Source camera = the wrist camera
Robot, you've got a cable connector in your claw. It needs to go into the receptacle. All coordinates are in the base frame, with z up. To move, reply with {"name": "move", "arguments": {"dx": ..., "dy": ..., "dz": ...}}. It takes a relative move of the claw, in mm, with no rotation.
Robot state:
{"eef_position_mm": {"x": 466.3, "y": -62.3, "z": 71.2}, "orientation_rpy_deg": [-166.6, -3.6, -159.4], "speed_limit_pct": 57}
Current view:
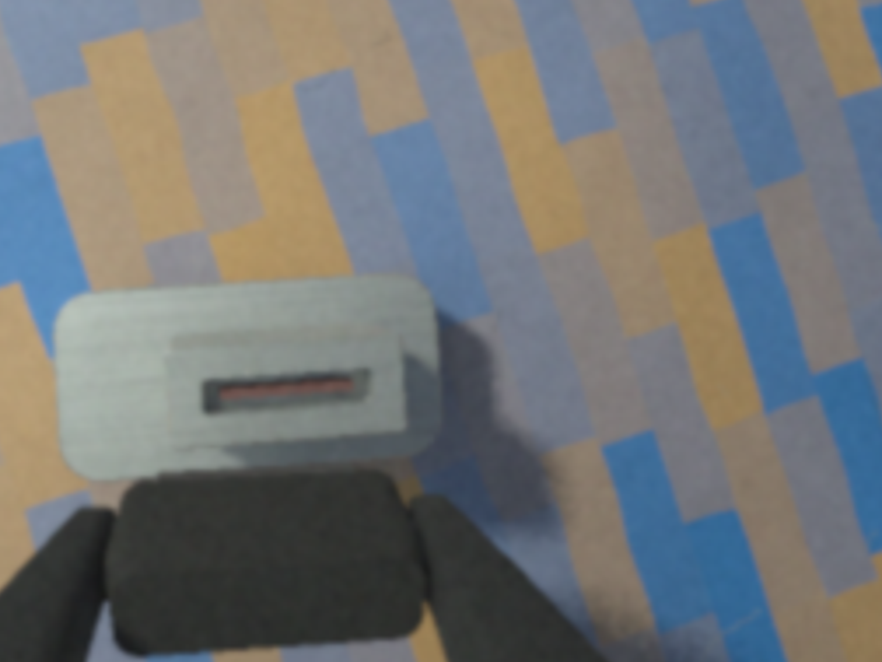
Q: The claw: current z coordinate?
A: 71.2 mm
